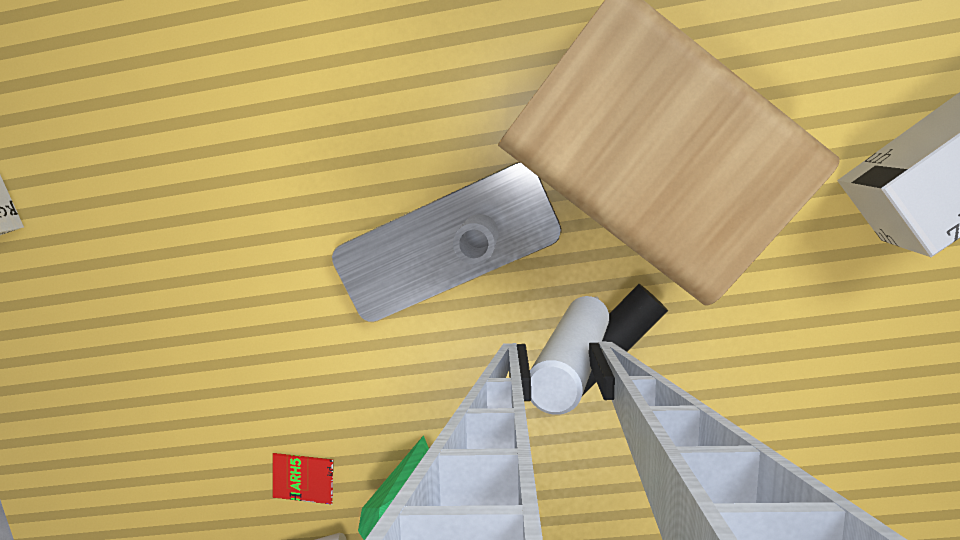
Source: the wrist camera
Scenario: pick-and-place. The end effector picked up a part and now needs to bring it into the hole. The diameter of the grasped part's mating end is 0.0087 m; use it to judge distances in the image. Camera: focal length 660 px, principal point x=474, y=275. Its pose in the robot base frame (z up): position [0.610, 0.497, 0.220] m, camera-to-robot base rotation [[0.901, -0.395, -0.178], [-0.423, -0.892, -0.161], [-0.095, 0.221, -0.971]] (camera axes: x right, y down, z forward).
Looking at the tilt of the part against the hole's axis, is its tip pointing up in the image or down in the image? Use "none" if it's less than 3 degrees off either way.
none
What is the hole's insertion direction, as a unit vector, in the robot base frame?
[0.00, 0.00, -1.00]
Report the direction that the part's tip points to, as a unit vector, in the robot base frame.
[0.18, -0.08, -0.98]
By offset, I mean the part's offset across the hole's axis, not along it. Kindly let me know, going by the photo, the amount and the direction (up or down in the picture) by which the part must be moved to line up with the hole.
Up, 15 mm
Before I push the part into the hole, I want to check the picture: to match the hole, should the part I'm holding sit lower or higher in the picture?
higher
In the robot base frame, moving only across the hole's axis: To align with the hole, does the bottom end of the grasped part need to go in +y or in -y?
+y
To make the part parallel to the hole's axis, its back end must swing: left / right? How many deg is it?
12 degrees right
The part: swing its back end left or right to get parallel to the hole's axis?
right
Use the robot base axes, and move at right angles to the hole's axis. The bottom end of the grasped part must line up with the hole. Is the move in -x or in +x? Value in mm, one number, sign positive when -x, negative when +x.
+30
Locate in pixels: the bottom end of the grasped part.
x=596, y=298
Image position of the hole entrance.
x=473, y=244
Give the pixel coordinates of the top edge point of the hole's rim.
x=473, y=229
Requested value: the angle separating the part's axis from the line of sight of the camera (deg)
16
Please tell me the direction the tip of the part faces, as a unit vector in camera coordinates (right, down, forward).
[0.29, -0.22, 0.93]
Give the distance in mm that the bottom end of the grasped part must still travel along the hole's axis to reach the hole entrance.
Unclear from nearly end-on: roughly 0 to 16 mm. A side view would help.
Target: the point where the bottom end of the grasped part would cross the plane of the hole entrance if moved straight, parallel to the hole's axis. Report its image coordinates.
x=593, y=291
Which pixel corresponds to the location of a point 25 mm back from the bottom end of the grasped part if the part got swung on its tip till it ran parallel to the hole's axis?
x=603, y=321
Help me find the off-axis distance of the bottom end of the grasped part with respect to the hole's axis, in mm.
43
